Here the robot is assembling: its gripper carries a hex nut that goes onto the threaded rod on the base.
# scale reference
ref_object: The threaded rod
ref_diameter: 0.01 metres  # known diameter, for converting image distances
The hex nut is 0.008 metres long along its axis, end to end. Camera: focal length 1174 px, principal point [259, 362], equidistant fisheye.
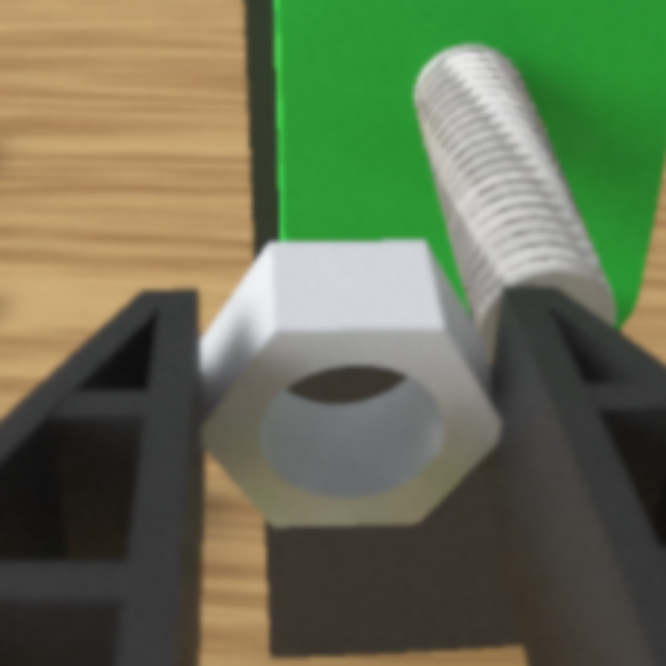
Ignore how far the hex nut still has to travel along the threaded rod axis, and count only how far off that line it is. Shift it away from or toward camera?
Away

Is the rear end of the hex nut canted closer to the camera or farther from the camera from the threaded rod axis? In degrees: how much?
0°

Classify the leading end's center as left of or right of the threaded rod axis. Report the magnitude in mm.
Left, 13.3 mm

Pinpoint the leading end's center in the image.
[342, 342]

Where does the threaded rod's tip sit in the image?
[547, 326]

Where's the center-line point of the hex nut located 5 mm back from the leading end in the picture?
[348, 394]

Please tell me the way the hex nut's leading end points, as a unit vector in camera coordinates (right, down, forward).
[-0.02, -0.65, 0.76]

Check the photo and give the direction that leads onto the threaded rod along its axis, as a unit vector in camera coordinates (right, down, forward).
[-0.02, -0.65, 0.76]

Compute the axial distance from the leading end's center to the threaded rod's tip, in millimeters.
1.7 mm

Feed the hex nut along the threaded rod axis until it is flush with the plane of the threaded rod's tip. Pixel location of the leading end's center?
[340, 325]

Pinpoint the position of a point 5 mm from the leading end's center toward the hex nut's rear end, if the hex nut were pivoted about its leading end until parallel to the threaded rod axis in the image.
[348, 394]
